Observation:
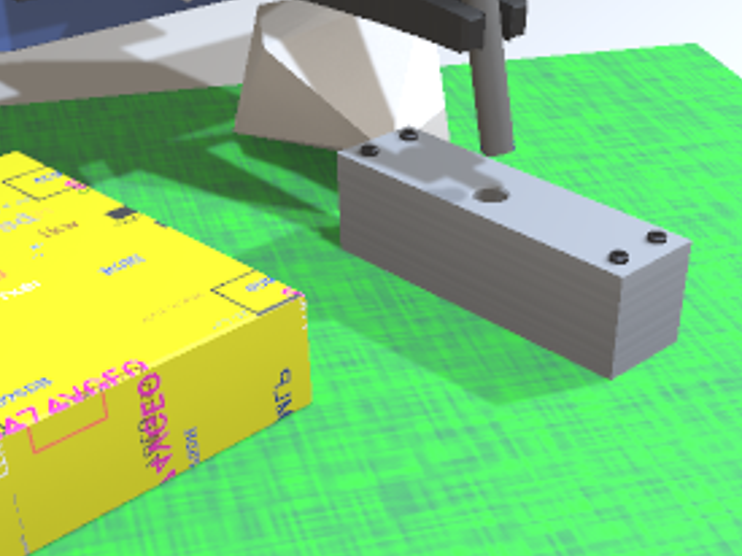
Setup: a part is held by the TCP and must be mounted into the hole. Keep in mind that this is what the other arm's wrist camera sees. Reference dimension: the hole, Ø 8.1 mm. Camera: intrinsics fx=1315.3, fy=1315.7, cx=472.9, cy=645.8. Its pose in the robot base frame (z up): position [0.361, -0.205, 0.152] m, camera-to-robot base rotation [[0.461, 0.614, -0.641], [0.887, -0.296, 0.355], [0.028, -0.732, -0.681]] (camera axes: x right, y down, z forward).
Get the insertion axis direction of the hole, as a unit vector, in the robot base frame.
[0.00, 0.00, -1.00]

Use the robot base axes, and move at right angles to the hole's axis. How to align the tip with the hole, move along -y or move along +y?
-y

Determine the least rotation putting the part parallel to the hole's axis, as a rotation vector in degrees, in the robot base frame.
[-5, 10, 0]

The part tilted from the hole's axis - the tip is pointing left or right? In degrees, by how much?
9° right

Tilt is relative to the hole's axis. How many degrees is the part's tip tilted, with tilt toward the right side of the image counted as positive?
9°

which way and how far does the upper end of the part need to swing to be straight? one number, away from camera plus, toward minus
-6°

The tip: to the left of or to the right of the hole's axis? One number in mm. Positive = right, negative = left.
1

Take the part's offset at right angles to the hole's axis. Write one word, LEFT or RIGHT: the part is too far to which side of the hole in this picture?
RIGHT

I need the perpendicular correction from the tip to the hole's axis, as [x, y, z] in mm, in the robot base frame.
[1.2, -2.2, 0.0]

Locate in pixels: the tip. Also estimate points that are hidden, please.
(498, 150)

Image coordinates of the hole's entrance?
(490, 193)

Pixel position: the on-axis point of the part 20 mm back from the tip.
(486, 55)

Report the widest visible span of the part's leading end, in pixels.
34

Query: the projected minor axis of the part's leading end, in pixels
10

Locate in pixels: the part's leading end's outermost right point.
(515, 148)

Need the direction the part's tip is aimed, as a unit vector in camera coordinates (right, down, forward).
[0.13, 0.80, 0.59]

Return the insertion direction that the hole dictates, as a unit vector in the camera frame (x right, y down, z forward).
[-0.03, 0.73, 0.68]

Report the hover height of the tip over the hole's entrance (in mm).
9

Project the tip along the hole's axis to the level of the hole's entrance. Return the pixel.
(496, 190)
